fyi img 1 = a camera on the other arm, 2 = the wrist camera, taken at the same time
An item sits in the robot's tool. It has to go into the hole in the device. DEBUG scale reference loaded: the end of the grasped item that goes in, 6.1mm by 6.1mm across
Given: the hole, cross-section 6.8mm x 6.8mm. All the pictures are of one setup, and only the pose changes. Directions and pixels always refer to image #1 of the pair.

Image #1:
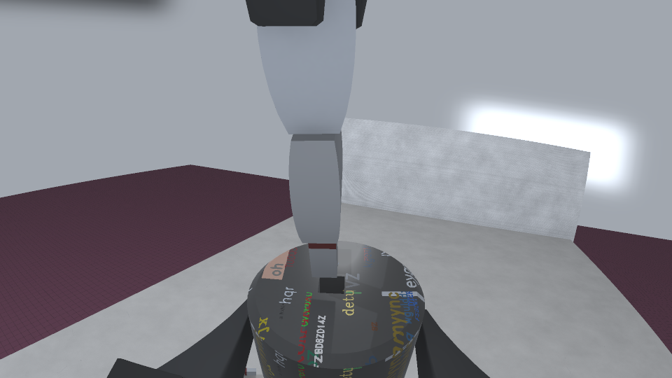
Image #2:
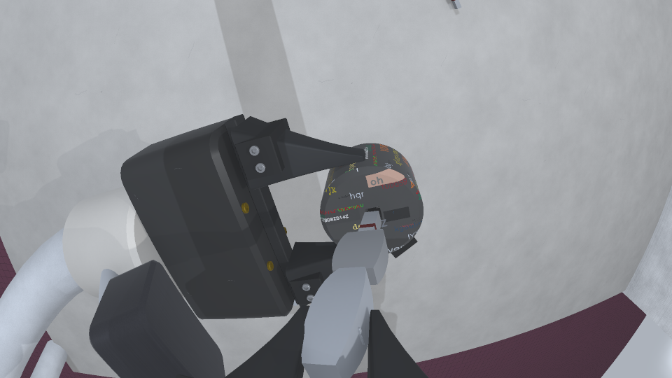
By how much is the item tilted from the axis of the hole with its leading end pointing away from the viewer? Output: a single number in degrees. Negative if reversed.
9

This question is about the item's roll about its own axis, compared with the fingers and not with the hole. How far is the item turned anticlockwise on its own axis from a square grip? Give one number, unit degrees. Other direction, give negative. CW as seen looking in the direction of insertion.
17

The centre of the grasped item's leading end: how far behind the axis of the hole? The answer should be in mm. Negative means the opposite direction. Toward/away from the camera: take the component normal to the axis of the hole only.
0.1

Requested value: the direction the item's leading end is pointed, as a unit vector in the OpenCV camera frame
[0.02, 0.81, 0.59]

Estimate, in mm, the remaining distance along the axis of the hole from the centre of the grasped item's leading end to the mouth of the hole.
5.4 mm

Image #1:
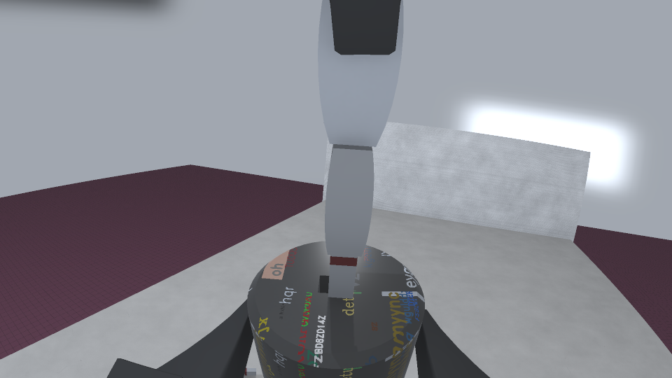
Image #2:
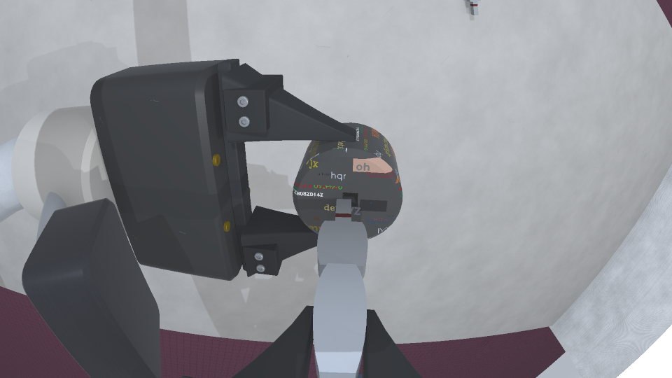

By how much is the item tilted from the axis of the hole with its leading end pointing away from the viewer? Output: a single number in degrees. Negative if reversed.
-2

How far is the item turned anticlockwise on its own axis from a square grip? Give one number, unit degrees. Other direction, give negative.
0

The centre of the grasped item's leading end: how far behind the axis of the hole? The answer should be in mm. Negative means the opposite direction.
-2.4

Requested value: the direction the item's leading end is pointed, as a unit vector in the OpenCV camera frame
[-0.05, 0.91, 0.42]

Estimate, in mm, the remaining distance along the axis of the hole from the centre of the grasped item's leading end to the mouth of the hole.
0.3 mm

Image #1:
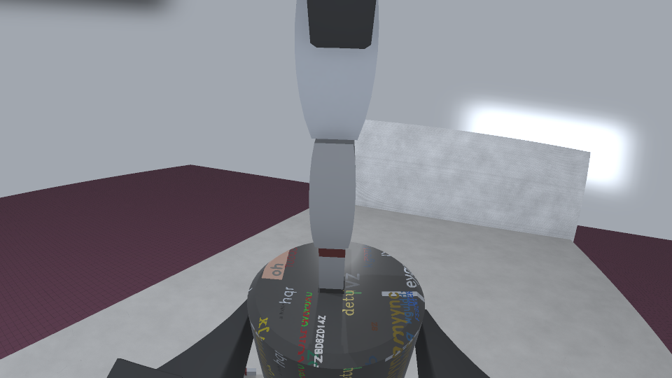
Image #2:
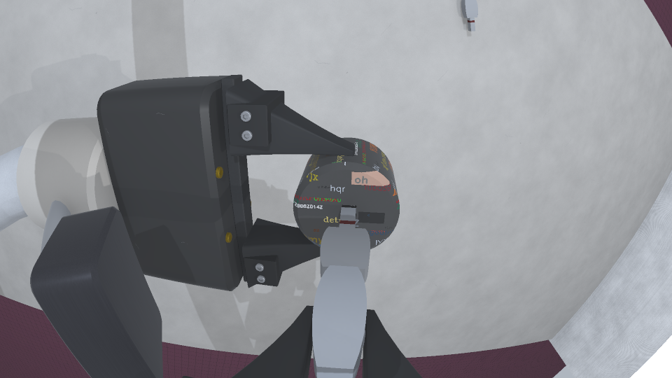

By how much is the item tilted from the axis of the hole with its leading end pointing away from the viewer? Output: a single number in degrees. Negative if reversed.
0

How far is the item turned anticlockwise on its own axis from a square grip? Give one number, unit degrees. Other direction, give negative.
0

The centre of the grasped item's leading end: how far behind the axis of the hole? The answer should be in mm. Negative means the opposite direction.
0.0

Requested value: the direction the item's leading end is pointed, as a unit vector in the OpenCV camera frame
[-0.02, 0.89, 0.45]

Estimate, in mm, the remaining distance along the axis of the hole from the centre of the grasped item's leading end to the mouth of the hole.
1.2 mm
